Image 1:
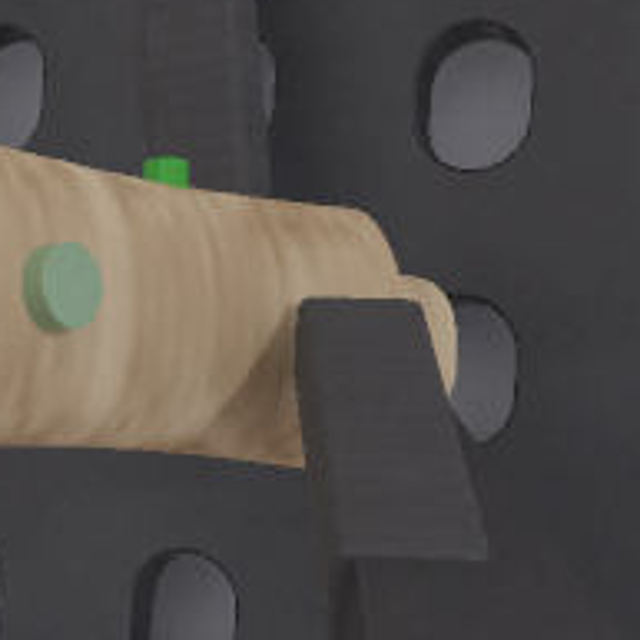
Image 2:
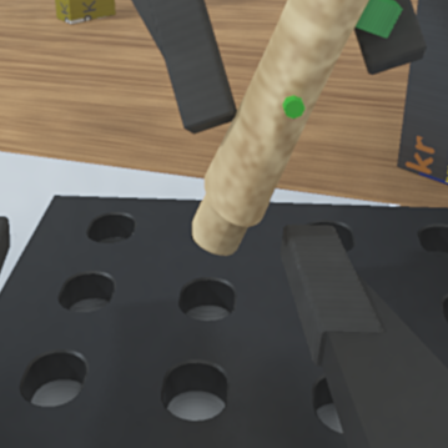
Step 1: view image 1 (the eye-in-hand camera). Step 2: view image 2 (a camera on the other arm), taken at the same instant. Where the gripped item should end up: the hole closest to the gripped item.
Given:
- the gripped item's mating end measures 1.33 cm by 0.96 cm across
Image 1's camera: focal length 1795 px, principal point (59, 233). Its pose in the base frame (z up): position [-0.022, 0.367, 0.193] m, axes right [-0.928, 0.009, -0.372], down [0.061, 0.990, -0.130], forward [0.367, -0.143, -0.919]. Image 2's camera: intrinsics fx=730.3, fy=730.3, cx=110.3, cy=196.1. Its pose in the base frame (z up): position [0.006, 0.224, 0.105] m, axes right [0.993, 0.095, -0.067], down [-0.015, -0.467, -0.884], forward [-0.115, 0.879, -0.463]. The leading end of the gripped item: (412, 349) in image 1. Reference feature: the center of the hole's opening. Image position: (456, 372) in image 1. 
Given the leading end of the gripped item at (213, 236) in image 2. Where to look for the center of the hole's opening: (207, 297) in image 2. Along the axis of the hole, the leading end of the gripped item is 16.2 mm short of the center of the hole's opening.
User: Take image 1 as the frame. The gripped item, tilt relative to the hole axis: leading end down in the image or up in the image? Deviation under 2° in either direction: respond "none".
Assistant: none

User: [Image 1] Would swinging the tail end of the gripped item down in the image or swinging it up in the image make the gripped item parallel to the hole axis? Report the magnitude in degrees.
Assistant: down, 1°

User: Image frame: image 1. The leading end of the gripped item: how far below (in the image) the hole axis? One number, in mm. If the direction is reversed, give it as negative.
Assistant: -1

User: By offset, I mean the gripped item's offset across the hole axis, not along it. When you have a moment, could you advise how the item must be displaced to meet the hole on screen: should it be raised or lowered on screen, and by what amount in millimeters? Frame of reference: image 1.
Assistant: Lowered, 1 mm

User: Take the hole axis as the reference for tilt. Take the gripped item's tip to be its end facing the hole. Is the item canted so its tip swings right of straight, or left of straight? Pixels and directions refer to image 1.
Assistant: Right

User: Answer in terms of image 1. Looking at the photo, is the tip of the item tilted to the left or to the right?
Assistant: To the right.

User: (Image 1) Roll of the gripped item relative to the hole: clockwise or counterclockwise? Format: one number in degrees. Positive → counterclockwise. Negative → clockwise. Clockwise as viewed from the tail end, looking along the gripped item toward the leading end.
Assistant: +5

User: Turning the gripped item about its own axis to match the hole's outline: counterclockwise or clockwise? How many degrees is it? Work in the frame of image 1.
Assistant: clockwise, 5°
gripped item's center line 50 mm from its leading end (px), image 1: (33, 299)
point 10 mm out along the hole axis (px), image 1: (438, 365)
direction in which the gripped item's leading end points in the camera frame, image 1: [0.69, 0.12, 0.71]
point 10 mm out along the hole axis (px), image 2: (207, 258)
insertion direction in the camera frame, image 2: [0.07, 0.88, 0.46]
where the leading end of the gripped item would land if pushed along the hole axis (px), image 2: (213, 301)
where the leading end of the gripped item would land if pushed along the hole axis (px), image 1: (443, 360)

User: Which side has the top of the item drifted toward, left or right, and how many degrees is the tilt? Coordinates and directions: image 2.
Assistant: Right, 22°
